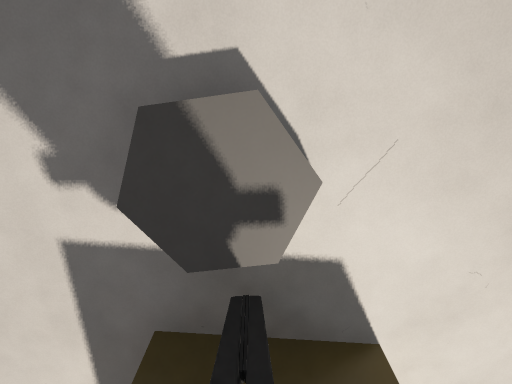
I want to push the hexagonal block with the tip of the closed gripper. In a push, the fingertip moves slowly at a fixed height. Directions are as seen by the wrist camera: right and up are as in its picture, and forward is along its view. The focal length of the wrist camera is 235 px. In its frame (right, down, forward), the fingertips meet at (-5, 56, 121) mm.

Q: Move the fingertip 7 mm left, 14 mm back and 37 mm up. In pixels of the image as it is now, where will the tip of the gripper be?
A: (230, 234)

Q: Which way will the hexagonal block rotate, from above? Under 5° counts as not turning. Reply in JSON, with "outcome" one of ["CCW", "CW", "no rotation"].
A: {"outcome": "no rotation"}
